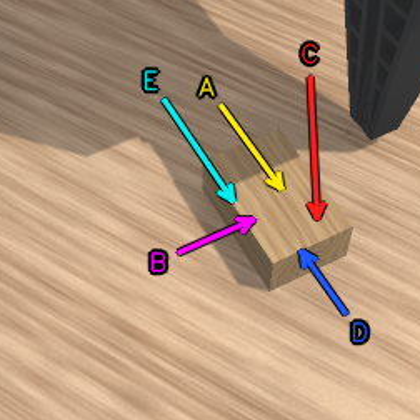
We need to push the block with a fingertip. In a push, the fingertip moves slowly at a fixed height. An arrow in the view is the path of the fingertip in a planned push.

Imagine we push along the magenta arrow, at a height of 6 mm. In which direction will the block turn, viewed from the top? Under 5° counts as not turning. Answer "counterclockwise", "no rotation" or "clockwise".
no rotation
